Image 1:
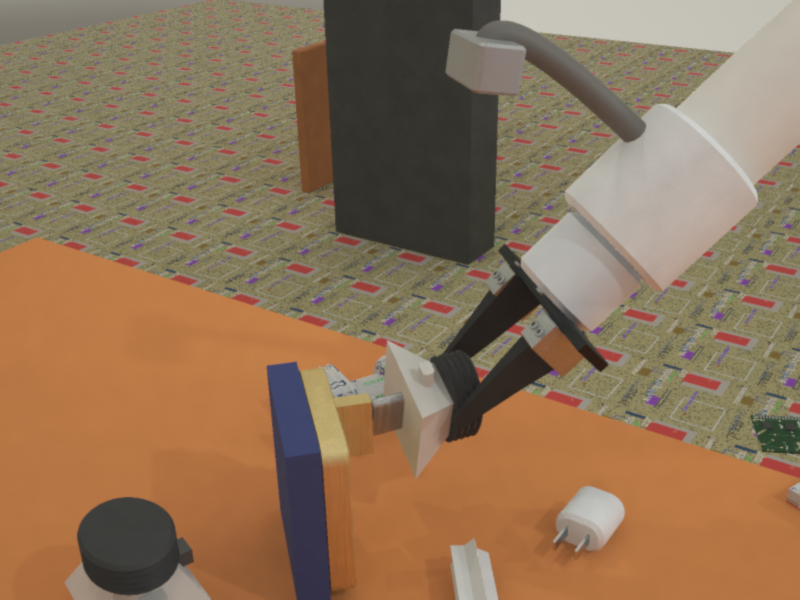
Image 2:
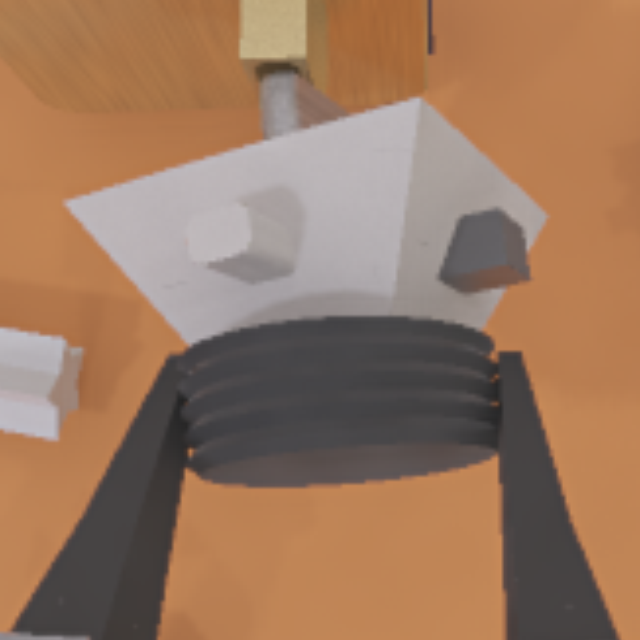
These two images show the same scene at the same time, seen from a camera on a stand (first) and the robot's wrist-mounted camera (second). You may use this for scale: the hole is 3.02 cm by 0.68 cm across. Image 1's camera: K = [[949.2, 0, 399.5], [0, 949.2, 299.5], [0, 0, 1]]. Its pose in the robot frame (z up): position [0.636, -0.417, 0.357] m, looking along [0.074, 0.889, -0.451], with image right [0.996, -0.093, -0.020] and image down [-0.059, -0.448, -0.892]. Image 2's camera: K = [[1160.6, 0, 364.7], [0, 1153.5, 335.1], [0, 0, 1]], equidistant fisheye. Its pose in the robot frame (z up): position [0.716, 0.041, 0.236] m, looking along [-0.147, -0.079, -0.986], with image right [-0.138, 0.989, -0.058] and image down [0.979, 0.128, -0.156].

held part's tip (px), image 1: (371, 418)
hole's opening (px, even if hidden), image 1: (370, 423)
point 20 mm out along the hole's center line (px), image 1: (406, 418)
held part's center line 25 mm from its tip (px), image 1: (414, 407)
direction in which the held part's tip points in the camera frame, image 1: [-0.94, 0.22, -0.27]
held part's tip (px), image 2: (314, 105)
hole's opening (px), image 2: (286, 97)
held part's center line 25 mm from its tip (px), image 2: (330, 256)
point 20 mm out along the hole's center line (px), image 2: (283, 219)
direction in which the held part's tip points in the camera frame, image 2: [-0.11, -0.97, 0.22]
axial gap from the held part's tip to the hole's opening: 0.14 cm
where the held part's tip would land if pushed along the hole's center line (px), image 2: (314, 97)
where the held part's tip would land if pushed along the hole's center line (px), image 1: (369, 418)
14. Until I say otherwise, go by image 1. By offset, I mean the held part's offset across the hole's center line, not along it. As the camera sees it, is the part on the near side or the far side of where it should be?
the far side
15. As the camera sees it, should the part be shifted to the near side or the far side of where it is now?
the near side
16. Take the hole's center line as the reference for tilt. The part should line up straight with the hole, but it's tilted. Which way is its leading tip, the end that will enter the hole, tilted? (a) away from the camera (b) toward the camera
b
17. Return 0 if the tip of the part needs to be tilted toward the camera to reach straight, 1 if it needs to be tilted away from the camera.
1
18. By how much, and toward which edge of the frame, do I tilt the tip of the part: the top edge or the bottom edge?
7° toward the top edge
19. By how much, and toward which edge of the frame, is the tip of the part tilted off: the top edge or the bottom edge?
7° toward the bottom edge
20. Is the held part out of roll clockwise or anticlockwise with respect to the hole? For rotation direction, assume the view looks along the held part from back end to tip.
anticlockwise
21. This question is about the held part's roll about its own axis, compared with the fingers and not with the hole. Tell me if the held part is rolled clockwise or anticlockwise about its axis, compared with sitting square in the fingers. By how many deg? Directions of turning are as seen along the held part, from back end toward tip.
21° anticlockwise
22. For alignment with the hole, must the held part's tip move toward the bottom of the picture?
yes
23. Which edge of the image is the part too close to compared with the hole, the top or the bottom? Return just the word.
top
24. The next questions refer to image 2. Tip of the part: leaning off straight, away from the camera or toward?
Away
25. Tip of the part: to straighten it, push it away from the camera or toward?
Toward
